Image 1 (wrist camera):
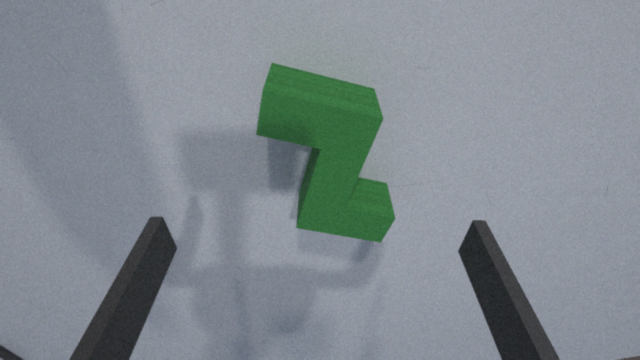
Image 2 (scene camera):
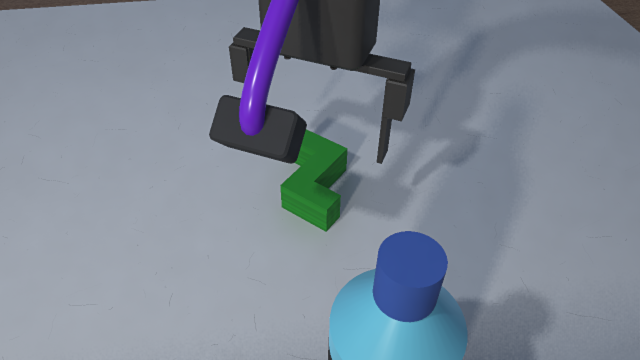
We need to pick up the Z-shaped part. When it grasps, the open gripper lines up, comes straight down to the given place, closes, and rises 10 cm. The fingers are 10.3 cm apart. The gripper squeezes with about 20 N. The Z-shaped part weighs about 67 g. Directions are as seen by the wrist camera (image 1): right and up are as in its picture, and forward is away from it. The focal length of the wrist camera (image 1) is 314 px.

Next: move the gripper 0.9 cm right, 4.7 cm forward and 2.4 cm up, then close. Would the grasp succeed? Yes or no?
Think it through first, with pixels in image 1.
Open fingertips: (233, 167) and (438, 169)
Their height above the table: 1.5 cm
Way in: clear.
The fingers overlap it by 1.3 cm from their tips.
Width at the pads: 2.4 cm
Once gripped, the pads press on it head-on.
Weight: about 67 g
Center of mass: (332, 163), 0.3 cm horizontally from the middle of where it's gripped
The pads can hold that.
Answer: Yes

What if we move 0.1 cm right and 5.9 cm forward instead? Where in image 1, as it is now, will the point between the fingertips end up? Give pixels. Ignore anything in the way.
(320, 214)

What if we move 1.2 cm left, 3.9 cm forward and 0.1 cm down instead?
(293, 221)

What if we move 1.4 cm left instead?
(279, 231)

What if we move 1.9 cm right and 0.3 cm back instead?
(374, 233)

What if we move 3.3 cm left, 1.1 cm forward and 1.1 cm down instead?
(232, 256)

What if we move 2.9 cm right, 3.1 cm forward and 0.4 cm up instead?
(383, 212)

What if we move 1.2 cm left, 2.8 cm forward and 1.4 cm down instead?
(290, 254)

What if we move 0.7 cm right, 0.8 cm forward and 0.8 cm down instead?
(335, 249)
